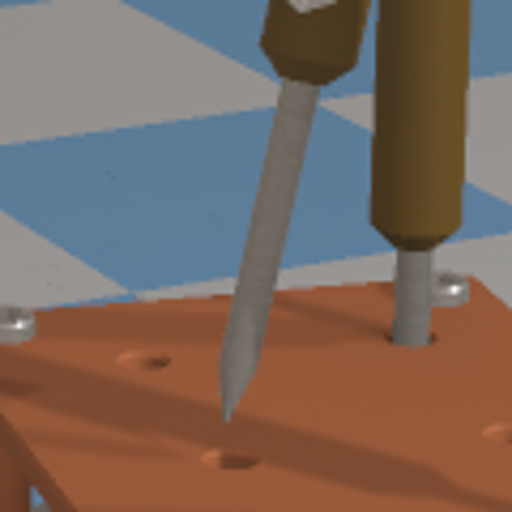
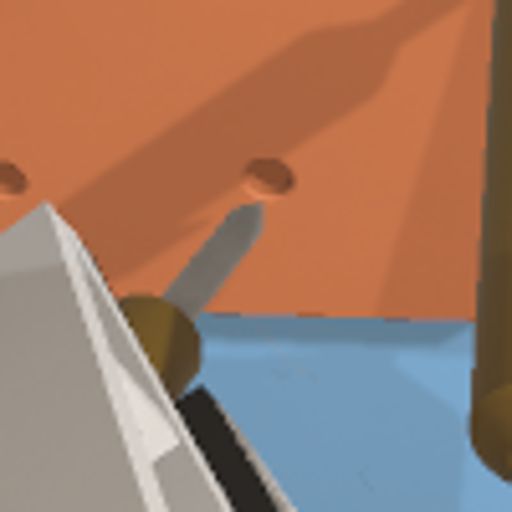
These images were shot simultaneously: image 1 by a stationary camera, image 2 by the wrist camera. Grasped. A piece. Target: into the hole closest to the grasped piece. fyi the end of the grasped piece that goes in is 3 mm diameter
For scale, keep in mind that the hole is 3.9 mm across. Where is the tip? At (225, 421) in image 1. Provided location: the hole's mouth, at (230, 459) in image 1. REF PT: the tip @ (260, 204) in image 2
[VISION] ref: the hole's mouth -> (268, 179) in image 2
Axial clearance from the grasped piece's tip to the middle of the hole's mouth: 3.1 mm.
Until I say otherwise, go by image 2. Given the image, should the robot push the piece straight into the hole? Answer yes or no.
No. Tilt the piece's tail end 11° right and 12° away from the camera, pivoting on its tip. Then guide it straight in.
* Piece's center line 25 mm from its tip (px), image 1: (295, 109)
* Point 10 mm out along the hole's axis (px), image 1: (233, 338)
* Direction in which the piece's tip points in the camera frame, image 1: [-0.21, 0.96, 0.16]
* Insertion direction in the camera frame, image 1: [-0.01, 0.94, 0.34]
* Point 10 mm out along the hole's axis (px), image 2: (253, 247)
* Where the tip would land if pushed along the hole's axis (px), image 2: (265, 183)
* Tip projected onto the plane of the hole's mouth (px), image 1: (224, 458)

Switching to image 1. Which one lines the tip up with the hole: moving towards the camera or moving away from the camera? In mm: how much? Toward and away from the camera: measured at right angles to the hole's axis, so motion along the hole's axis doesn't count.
Towards, 0.1 mm
